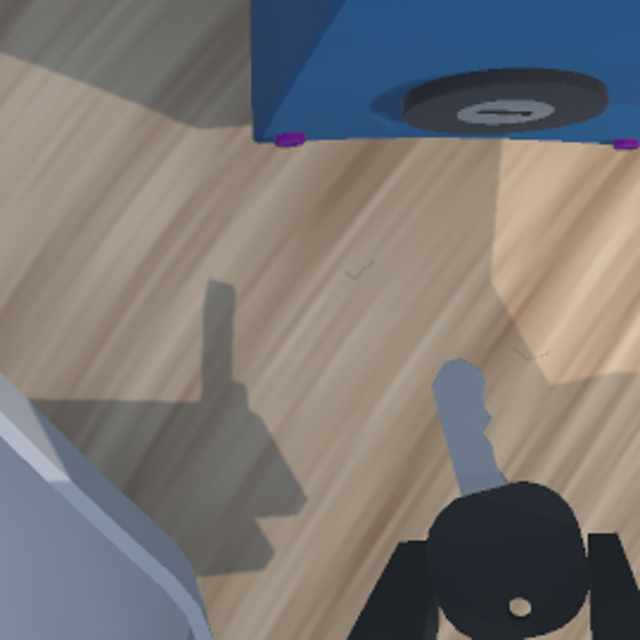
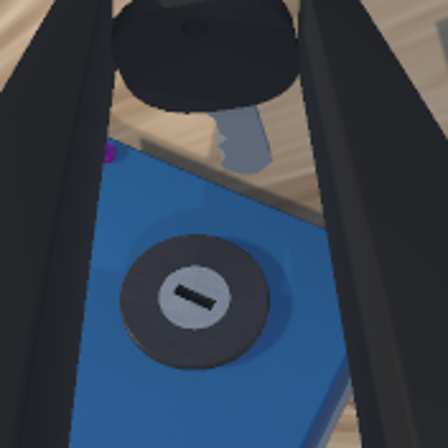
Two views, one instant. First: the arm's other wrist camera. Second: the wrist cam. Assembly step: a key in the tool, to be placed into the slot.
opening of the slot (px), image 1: (505, 112)
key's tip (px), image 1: (453, 360)
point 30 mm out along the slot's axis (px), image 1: (516, 302)
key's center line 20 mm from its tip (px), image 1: (485, 478)
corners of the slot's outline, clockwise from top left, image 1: (474, 113), (481, 109), (535, 112), (528, 115)
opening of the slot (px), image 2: (194, 297)
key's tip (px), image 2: (249, 168)
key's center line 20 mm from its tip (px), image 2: (227, 107)
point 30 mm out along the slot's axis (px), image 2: (188, 224)
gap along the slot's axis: 38.5 mm
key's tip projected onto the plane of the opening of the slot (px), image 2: (246, 270)
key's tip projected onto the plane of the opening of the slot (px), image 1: (438, 127)

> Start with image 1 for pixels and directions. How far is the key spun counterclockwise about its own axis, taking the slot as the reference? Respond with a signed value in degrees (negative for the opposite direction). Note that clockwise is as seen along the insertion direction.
29

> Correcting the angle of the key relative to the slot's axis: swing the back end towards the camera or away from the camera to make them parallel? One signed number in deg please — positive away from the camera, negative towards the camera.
6

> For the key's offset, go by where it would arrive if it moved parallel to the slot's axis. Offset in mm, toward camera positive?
-7.3 mm

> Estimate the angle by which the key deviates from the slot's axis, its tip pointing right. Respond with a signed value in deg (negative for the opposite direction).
-11

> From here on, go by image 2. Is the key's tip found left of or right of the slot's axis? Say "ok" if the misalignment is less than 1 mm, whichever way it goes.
right
